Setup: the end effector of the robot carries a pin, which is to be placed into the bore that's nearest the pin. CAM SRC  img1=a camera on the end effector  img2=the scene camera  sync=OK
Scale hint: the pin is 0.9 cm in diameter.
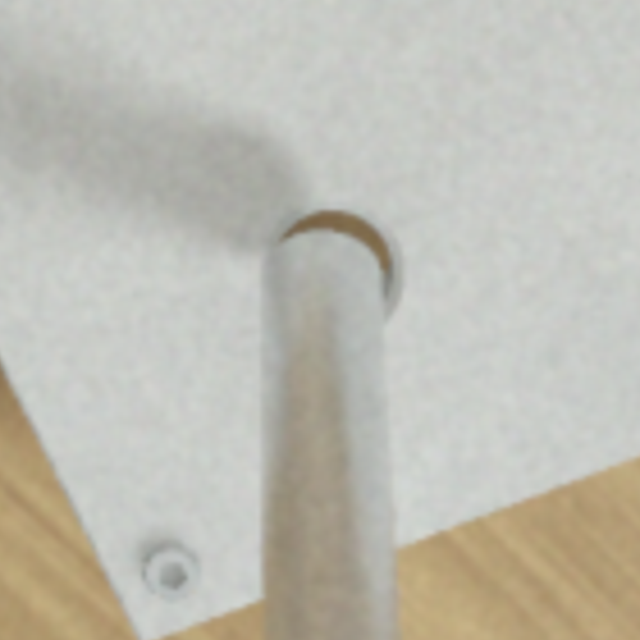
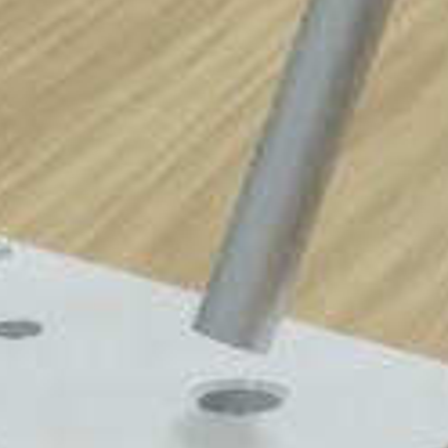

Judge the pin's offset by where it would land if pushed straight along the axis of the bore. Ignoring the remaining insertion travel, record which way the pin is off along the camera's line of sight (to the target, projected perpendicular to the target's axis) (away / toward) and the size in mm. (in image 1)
Toward, 1.5 mm

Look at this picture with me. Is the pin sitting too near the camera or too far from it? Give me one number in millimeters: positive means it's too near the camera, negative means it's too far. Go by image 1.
+1.5 mm

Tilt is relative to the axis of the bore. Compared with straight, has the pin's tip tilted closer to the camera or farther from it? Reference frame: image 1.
Closer to the camera.

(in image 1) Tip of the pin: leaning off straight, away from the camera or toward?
Toward

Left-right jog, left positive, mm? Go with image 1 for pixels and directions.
-0.9 mm

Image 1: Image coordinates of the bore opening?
(332, 274)

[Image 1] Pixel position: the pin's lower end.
(320, 281)

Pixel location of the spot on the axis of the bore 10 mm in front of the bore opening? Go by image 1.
(332, 312)

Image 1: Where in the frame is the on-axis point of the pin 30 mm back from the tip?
(329, 577)

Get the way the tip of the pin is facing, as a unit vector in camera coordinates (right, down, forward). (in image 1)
[-0.02, -0.81, 0.58]

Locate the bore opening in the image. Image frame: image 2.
(239, 396)

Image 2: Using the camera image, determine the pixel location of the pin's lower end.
(230, 340)

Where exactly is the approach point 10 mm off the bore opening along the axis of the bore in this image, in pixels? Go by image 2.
(238, 311)

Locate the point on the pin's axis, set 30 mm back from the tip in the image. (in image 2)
(321, 84)

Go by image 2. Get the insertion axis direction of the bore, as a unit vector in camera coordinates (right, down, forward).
[-0.04, 0.93, 0.36]

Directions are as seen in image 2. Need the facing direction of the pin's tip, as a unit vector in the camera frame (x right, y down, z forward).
[-0.35, 0.93, 0.10]

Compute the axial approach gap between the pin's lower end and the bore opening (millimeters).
7.1 mm

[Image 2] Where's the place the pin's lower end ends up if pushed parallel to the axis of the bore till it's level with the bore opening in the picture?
(230, 400)

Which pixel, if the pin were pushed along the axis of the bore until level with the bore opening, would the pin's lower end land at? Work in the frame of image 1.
(321, 254)
